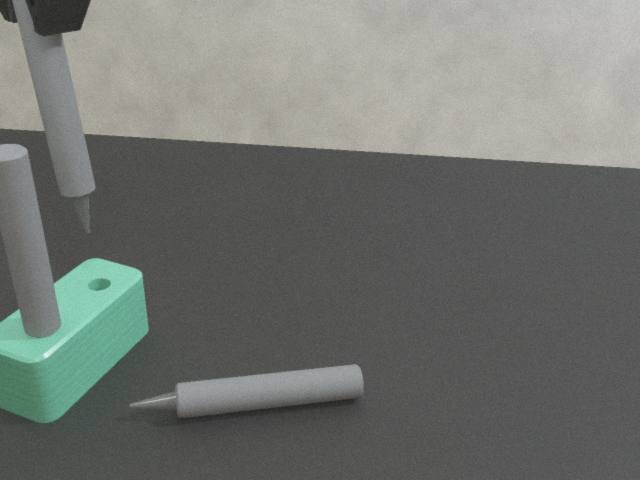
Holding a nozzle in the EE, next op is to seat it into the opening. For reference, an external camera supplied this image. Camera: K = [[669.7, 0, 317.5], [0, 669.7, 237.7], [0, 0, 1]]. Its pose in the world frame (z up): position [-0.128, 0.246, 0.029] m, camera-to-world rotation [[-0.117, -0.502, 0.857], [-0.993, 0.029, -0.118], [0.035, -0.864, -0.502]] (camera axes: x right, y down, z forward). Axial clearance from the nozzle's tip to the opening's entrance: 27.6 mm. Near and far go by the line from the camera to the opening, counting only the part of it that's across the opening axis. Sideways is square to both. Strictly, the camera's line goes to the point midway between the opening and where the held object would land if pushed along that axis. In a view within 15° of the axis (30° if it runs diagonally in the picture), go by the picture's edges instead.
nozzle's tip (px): (87, 232)
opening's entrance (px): (99, 284)
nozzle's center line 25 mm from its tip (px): (75, 178)
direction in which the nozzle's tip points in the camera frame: [0.05, 0.89, 0.46]
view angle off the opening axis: 57°
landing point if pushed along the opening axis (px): (96, 285)

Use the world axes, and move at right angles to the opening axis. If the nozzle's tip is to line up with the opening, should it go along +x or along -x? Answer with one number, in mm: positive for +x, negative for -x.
+1

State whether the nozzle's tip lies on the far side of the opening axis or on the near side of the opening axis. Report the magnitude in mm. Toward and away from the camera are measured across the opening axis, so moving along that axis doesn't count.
1 mm to the near side

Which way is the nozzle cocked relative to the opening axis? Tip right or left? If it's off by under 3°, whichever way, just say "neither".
right

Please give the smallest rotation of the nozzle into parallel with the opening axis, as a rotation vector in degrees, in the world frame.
[5, -4, 0]

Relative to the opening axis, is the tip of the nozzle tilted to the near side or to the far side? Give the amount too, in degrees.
5° to the near side

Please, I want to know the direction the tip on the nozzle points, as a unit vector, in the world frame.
[-0.06, -0.08, -0.99]
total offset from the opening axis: 2 mm
